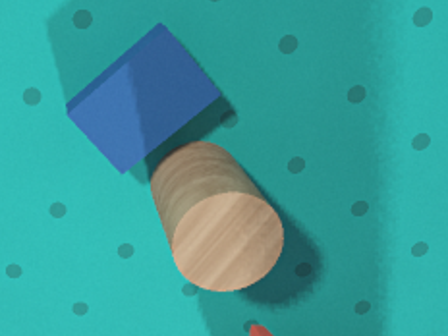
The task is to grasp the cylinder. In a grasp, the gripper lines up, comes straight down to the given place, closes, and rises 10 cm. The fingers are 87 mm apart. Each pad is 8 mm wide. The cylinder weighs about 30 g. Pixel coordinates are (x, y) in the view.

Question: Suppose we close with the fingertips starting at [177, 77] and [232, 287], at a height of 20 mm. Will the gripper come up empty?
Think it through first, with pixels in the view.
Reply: Way in: clear.
The fingers overlap it by 32 mm from their tips.
Width at the pads: 35 mm
Once gripped, the pads press on it head-on.
Weight: about 30 g
Center of mass: [209, 210], 1 mm horizontally from the middle of where it's gripped
The pads can hold that.
Answer: No.
